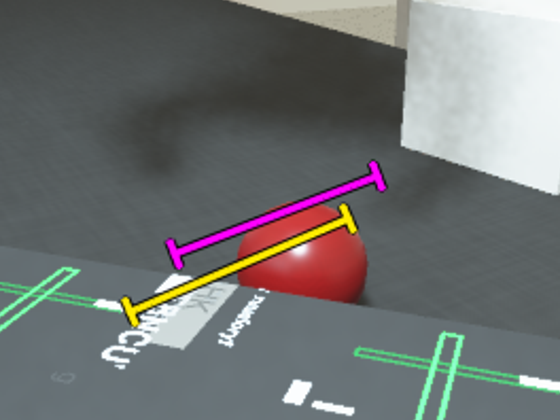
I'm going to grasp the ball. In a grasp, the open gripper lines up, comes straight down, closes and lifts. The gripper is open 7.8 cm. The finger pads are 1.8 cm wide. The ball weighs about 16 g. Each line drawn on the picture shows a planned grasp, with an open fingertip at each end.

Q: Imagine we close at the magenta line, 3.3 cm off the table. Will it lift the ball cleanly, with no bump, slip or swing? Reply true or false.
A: false
